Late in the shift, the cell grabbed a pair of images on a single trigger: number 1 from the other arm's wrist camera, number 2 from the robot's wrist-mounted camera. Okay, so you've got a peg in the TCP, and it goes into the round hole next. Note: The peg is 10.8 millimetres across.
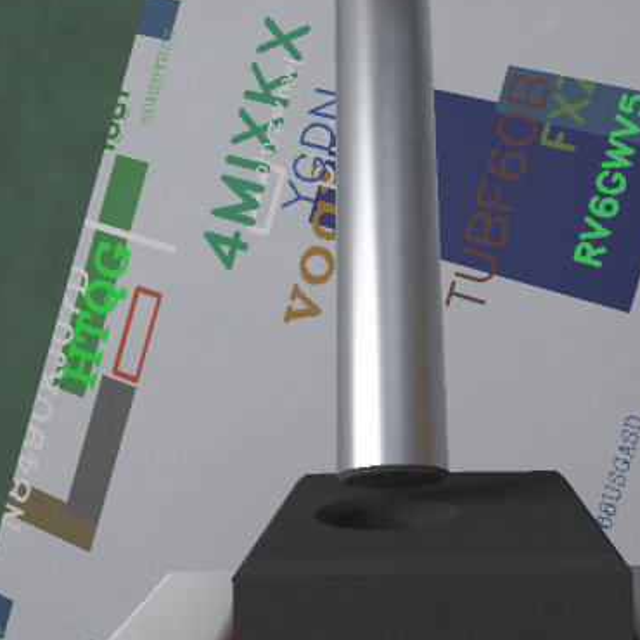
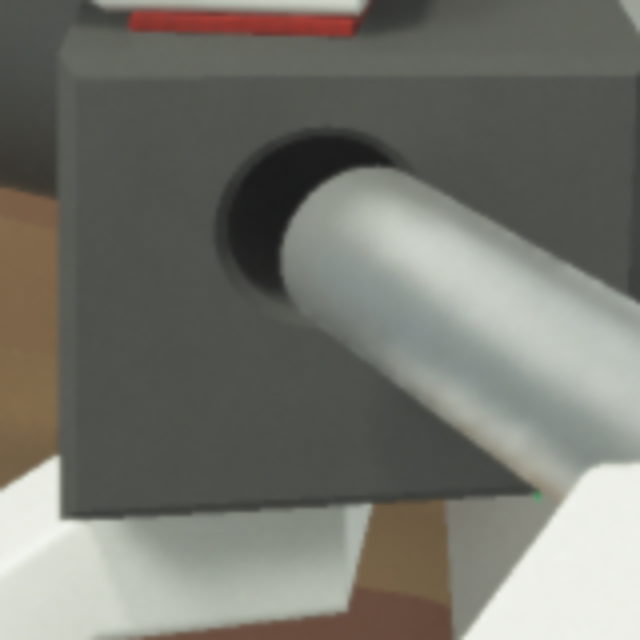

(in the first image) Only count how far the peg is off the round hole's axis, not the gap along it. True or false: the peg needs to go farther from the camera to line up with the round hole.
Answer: False
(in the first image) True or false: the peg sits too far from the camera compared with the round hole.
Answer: True
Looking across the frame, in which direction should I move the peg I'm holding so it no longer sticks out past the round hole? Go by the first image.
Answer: To the left.
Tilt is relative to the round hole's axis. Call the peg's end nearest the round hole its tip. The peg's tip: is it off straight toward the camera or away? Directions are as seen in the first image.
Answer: Toward, by 21°.
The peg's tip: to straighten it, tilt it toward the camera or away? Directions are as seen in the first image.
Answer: Away, by 21°.
